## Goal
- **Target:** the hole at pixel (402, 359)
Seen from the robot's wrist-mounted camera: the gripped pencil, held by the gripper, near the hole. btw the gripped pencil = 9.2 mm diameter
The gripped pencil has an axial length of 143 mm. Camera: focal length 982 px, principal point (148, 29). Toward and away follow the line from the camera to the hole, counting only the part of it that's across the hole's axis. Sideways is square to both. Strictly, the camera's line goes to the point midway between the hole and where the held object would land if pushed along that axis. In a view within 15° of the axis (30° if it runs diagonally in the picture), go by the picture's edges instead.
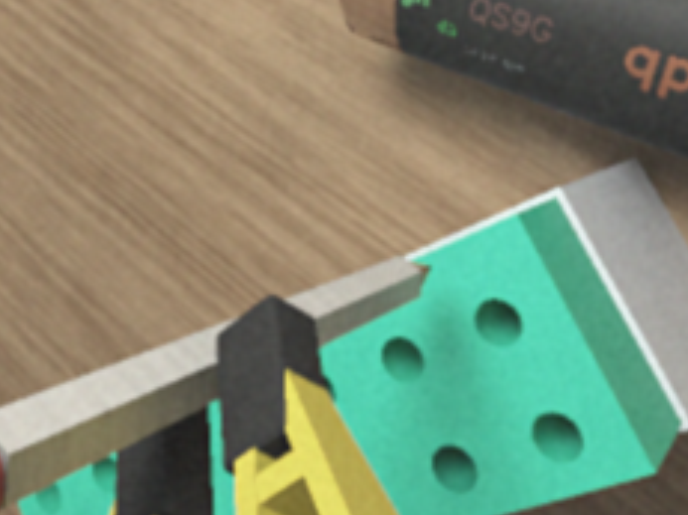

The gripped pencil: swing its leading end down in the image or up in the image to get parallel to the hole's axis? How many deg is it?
0°
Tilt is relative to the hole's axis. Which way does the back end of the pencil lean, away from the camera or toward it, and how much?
Toward the camera, 3 degrees.
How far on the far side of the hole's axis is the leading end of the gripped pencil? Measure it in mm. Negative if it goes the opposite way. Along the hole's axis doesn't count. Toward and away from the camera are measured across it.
-20
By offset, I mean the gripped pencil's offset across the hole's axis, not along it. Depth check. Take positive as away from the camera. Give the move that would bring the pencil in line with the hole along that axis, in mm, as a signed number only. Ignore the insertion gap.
+20
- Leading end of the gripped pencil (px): (429, 267)
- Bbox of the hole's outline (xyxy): [381, 336, 424, 382]
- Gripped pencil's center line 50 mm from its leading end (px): (327, 312)
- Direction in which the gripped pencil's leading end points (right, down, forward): [0.55, 0.06, 0.83]
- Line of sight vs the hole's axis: 27°
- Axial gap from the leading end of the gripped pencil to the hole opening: 10 mm
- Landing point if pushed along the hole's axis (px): (446, 259)
